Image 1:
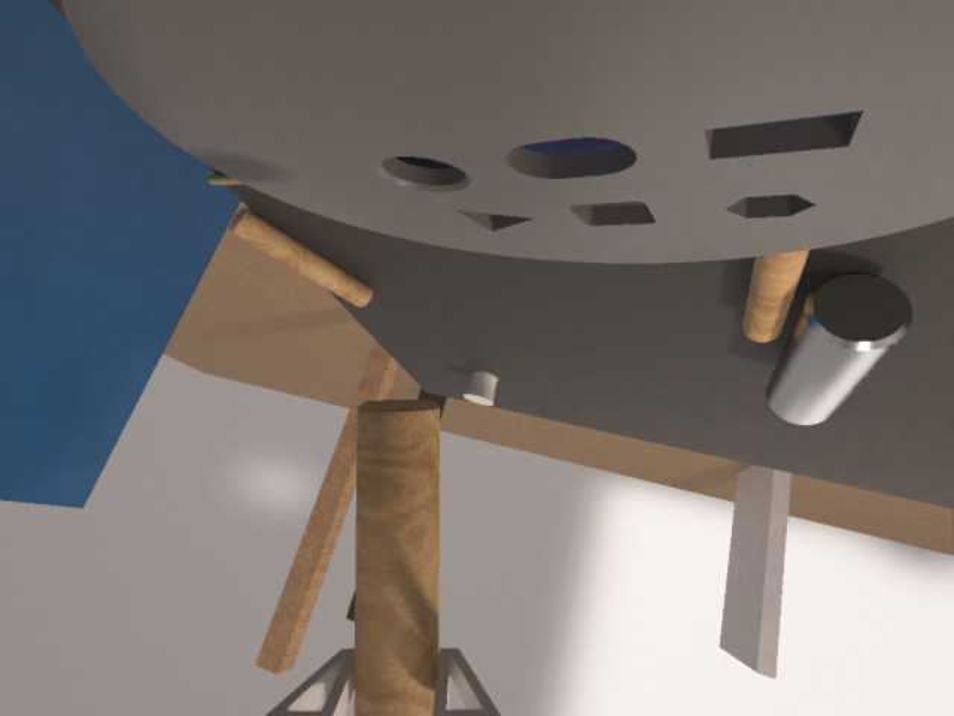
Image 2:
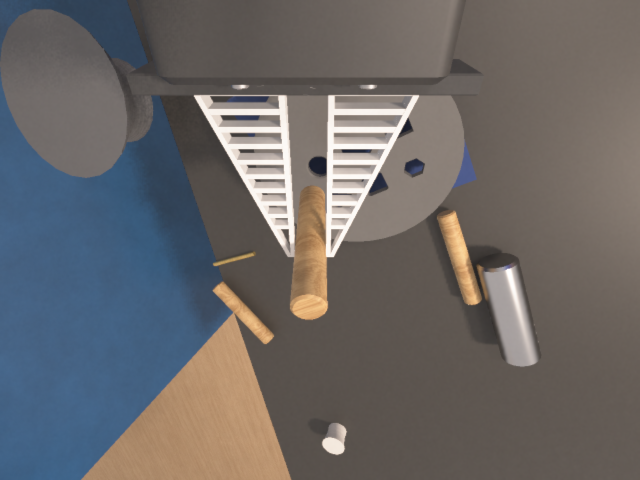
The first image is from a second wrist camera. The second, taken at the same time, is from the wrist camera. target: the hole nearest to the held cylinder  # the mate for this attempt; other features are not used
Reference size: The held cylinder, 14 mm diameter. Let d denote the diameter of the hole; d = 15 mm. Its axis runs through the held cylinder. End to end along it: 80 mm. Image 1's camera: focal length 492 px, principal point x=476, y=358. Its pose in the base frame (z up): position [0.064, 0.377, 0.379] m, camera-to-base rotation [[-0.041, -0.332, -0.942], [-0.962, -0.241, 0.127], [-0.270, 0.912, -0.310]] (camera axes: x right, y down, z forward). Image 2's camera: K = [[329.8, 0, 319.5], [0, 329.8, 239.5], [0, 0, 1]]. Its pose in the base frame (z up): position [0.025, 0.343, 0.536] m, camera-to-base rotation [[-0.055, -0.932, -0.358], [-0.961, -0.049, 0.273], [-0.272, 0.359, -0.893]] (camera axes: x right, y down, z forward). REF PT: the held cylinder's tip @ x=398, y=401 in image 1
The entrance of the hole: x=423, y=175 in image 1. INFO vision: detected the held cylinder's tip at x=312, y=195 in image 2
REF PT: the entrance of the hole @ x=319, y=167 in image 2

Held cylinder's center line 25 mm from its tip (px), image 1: x=398, y=549
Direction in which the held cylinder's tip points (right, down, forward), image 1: [0.00, -1.00, 0.02]
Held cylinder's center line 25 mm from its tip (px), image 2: x=311, y=221
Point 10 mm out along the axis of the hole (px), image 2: x=317, y=175
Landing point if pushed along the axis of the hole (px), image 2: x=319, y=161
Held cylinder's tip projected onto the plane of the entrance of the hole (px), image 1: x=422, y=166
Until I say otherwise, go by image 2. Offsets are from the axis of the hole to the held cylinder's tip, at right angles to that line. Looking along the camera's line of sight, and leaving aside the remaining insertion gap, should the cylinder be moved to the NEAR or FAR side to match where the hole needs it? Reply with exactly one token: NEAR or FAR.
FAR
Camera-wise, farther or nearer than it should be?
Nearer
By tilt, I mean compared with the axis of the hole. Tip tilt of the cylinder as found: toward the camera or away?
As found, the tip is tilted 3° away from the camera.
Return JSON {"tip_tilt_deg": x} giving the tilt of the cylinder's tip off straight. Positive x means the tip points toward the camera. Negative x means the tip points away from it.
{"tip_tilt_deg": -3}
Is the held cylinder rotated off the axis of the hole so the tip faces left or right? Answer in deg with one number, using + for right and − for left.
-5
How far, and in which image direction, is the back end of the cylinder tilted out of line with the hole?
5° to the right
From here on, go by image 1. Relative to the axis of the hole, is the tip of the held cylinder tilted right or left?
Left
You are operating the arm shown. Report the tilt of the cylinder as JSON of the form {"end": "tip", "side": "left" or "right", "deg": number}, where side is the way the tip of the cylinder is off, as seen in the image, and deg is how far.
{"end": "tip", "side": "left", "deg": 5}
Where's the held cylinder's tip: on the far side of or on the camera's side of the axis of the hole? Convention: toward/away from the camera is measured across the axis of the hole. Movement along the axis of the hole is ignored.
Camera's side
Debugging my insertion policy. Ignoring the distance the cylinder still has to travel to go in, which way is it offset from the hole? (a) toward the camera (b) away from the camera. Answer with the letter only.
a
